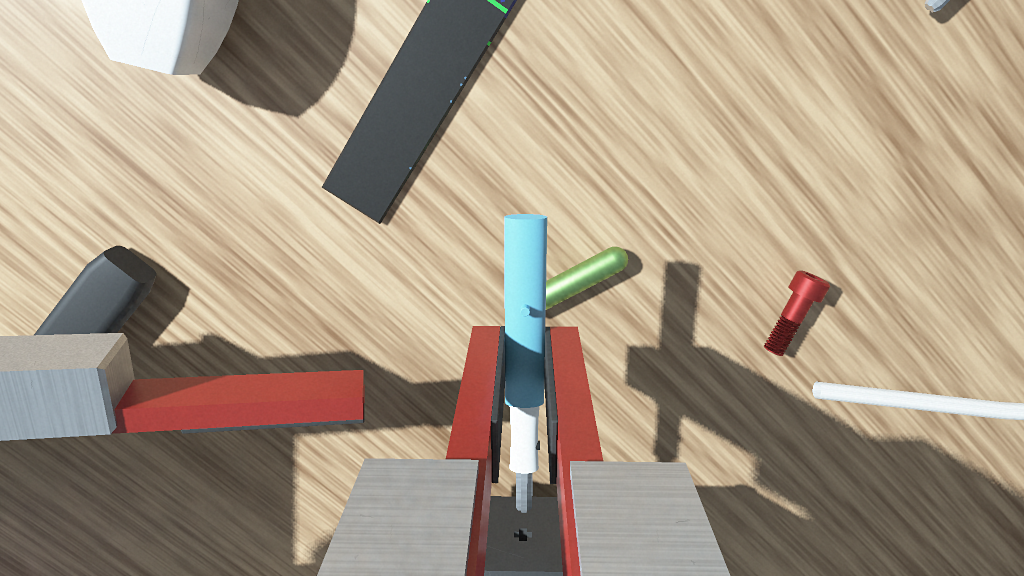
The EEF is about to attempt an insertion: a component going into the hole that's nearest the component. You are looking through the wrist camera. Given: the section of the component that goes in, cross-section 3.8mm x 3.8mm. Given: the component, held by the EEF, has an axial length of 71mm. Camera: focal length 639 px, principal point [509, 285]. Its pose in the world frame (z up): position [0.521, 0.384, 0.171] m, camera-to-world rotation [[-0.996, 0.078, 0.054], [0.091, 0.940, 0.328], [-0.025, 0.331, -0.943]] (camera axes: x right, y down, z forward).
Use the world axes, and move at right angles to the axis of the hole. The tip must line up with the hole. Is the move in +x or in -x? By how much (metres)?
0.000 m
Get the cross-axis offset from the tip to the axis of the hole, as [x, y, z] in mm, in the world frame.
[0.2, 0.0, -0.2]
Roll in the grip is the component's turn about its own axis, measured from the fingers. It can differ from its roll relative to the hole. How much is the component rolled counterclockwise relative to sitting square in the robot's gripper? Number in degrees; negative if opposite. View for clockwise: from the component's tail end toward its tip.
0
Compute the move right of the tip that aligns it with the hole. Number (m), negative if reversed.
0.000
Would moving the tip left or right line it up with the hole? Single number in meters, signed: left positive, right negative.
0.000
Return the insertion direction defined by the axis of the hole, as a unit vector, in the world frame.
[0.09, 1.00, 0.00]
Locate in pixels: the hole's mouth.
[523, 534]
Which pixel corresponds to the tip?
[523, 509]
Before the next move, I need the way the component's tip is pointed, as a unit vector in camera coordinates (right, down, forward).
[0.00, 0.94, 0.33]
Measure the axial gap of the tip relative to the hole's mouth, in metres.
0.008
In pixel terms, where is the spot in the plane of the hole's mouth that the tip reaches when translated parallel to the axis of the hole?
[523, 535]
